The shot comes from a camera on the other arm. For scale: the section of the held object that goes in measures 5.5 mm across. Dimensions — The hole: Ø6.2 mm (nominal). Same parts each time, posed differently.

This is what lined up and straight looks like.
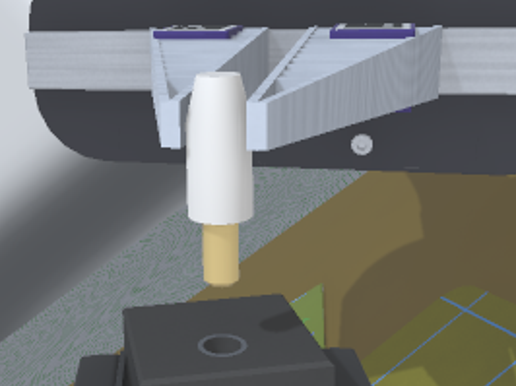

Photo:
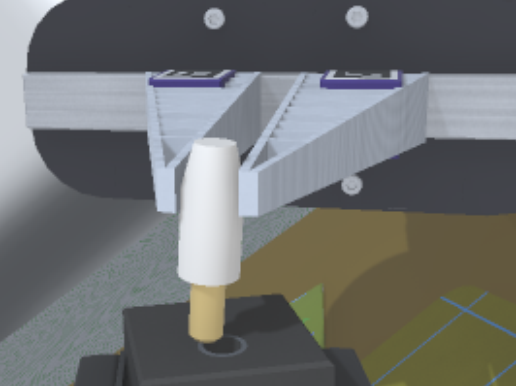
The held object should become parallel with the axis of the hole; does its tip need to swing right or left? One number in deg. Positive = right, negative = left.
+4

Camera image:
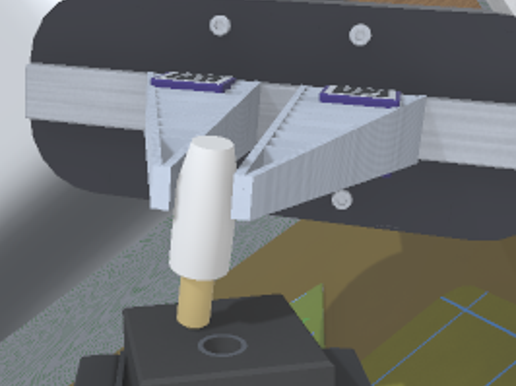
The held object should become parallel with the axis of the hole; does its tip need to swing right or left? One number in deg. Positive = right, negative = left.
+7

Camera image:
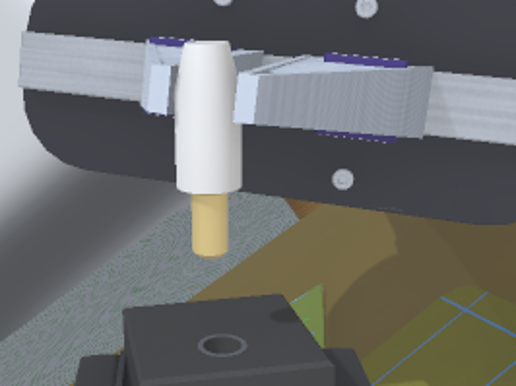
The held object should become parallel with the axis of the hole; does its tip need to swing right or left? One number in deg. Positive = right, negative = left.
0

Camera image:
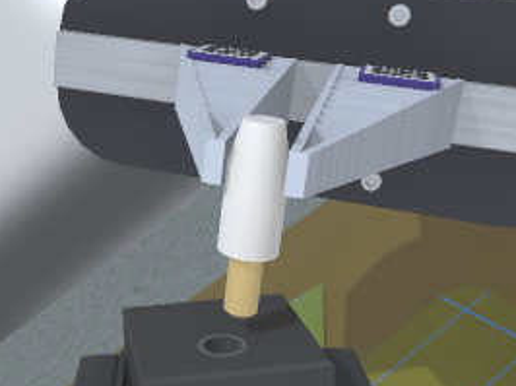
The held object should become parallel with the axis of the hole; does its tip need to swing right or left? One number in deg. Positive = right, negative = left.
+7
